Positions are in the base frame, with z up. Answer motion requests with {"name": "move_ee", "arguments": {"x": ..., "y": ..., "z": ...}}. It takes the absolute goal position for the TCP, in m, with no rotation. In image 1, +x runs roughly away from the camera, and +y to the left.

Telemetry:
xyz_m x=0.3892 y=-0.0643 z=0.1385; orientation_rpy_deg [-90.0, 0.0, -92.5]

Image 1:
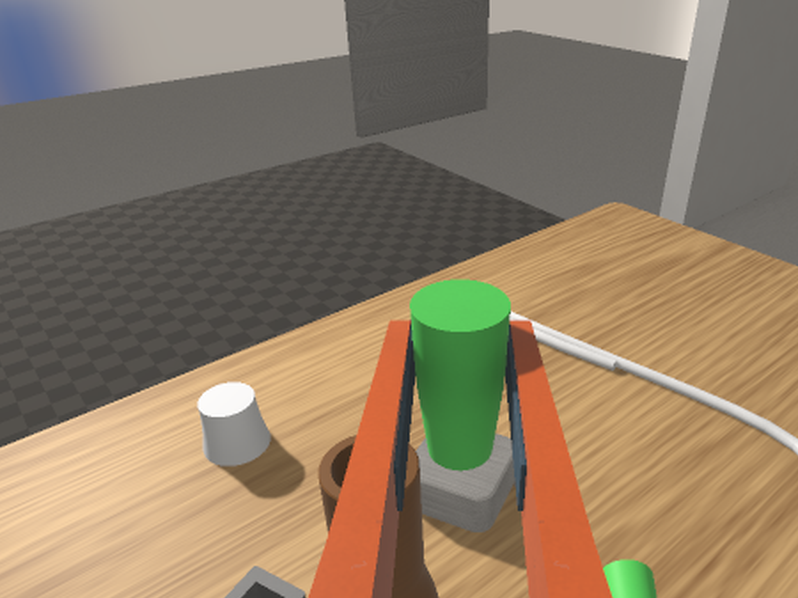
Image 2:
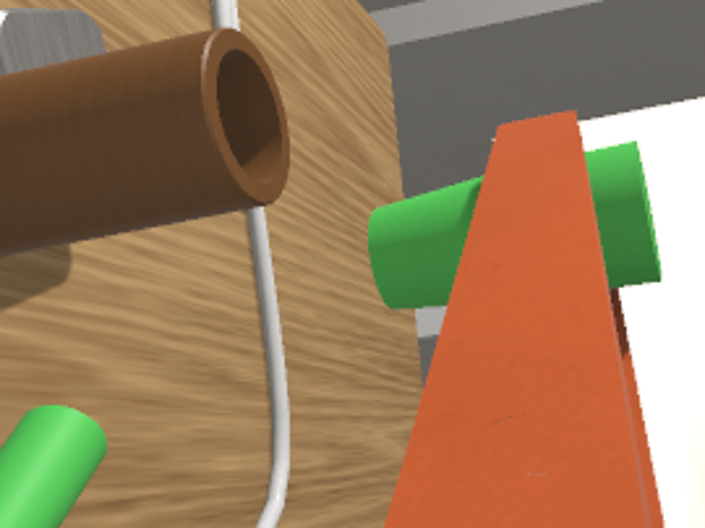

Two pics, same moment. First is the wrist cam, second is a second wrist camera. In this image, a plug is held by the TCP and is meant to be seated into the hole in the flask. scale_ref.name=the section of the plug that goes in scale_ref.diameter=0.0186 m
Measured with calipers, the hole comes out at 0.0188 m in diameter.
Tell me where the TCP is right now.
x=0.3892 y=-0.0643 z=0.1385
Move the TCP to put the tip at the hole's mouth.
{"name": "move_ee", "arguments": {"x": 0.3975, "y": -0.0421, "z": 0.1253}}
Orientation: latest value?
[-90.0, 0.0, -92.5]
